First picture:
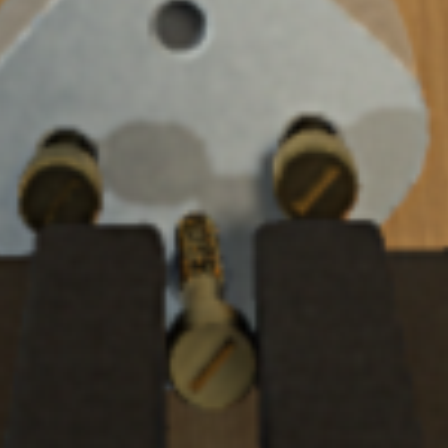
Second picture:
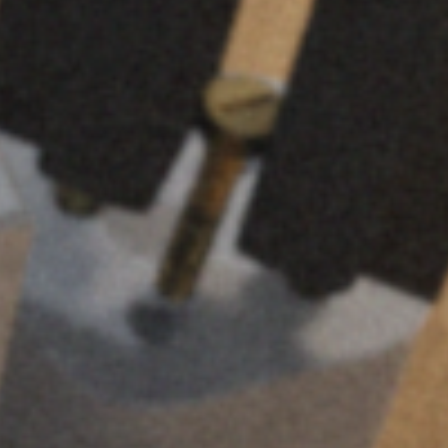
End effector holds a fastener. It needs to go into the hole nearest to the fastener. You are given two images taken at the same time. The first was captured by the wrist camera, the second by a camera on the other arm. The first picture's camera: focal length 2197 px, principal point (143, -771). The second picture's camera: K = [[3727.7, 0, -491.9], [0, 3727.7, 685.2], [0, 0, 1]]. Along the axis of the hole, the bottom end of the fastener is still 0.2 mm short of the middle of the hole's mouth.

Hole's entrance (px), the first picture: (197, 275)
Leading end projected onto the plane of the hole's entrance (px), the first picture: (195, 230)
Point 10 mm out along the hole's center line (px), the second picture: (186, 220)

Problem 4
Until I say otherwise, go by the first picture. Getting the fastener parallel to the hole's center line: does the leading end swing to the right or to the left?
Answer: Right

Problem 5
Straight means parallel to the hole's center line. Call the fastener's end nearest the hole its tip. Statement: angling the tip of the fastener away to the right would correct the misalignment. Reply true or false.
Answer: true
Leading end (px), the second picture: (173, 287)
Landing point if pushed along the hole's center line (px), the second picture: (172, 289)
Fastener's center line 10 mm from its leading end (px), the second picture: (211, 191)

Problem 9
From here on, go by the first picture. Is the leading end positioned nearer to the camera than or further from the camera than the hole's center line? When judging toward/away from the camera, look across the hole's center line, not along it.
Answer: Nearer

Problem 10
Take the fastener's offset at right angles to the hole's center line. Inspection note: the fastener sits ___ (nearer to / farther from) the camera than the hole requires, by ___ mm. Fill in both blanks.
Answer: Nearer to, 3.0 mm
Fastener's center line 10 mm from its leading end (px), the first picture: (204, 299)
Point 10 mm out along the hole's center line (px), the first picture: (196, 345)
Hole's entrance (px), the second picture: (157, 319)
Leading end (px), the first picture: (195, 232)

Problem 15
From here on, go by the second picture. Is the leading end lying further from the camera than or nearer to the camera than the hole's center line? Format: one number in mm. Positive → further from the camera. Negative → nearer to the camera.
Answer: 3.0

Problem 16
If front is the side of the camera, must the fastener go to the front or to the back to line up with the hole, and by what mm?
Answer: To the front, 3.0 mm.
